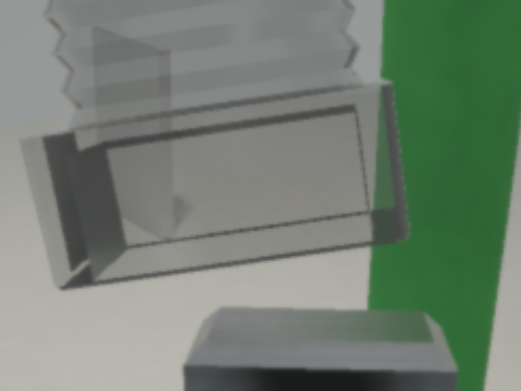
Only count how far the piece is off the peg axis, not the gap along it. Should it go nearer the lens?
Yes
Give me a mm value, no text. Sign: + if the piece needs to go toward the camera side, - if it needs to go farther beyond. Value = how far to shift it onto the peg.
4.2
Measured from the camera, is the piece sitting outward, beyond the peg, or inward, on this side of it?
Outward
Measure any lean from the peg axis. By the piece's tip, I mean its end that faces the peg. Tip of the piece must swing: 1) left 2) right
1
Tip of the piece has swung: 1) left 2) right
2
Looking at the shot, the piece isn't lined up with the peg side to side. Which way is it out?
Left
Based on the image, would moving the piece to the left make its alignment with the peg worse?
Yes
